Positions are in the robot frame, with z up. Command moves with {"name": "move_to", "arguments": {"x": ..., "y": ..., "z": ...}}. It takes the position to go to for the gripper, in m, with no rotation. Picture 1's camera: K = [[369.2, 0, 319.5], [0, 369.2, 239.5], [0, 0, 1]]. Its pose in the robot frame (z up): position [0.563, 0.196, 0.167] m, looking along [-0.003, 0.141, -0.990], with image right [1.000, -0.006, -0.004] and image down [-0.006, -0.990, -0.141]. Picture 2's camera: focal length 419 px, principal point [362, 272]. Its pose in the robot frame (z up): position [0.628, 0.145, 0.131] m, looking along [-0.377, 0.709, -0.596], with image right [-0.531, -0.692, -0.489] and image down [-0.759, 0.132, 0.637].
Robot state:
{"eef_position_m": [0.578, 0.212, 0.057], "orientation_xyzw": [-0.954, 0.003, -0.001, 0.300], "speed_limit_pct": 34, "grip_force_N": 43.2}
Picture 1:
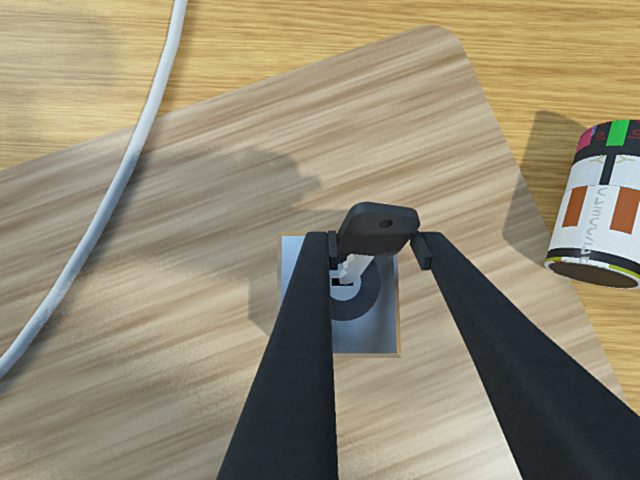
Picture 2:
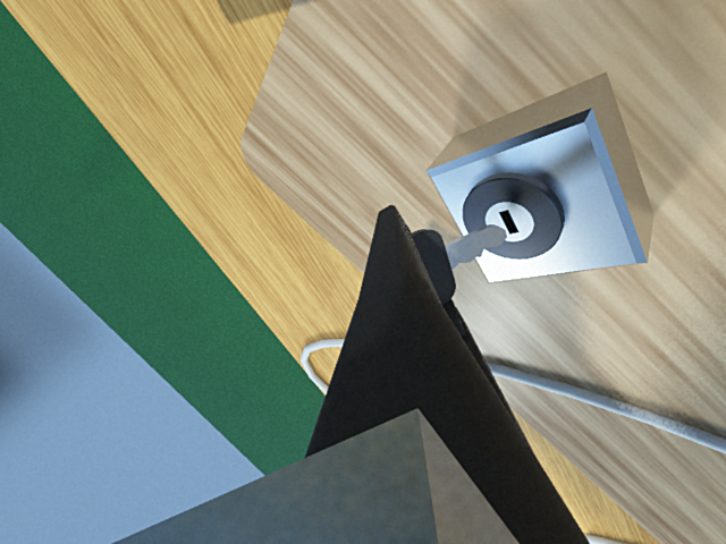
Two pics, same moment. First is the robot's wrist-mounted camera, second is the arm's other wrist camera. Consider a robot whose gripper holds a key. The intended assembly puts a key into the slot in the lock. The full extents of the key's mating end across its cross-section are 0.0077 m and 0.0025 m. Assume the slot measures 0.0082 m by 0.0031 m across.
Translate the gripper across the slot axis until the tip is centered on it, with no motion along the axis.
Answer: {"name": "move_to", "arguments": {"x": 0.578, "y": 0.212, "z": 0.057}}
